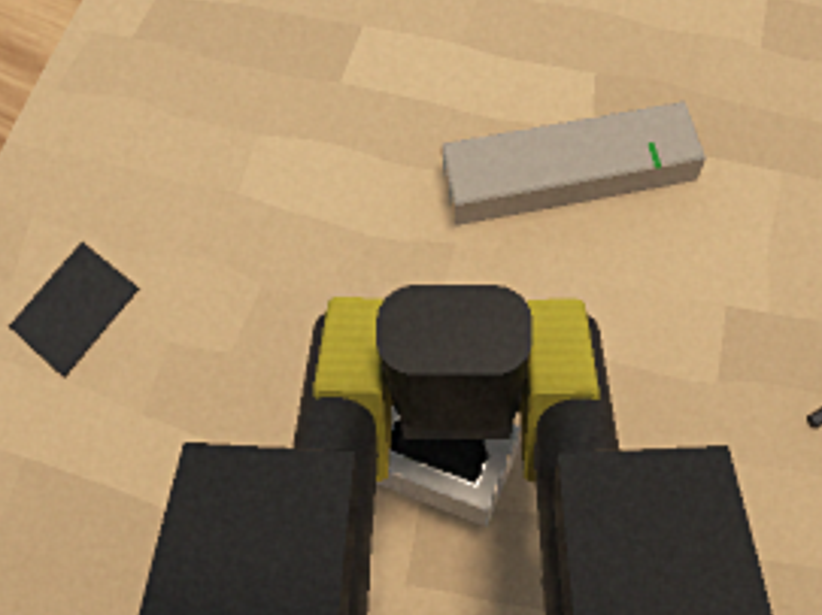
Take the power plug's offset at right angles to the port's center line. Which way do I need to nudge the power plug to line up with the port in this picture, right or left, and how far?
Left, 3.5 mm
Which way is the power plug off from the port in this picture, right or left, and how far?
Right, 3.5 mm
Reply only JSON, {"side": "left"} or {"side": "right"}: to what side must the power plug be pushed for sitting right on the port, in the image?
{"side": "left"}
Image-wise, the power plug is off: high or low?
High
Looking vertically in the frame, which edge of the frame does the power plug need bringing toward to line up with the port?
The bottom edge
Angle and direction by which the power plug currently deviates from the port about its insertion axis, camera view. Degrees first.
22° counterclockwise
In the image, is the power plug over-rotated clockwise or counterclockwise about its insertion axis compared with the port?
counterclockwise
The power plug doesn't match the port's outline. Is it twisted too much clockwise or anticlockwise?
anticlockwise
